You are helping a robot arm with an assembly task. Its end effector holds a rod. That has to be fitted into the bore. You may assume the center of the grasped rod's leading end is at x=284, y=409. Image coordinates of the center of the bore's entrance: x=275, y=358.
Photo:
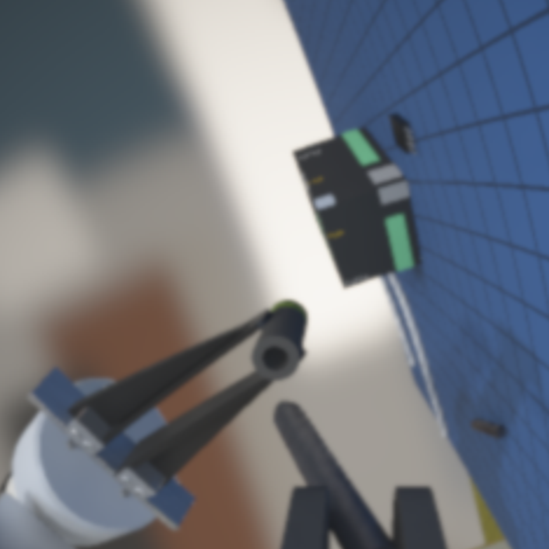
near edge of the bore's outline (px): x=278, y=346
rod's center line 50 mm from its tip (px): x=364, y=542
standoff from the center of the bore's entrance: 0.0285 m
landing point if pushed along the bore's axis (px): x=296, y=357
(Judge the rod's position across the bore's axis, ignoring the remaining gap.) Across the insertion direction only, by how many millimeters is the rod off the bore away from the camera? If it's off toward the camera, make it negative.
-1.9 mm
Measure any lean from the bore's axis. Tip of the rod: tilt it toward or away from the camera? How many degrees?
Toward, 11°
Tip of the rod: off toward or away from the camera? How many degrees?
Away, 11°
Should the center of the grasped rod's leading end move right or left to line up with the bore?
left
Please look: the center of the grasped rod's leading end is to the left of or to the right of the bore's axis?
right
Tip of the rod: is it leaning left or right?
Left.
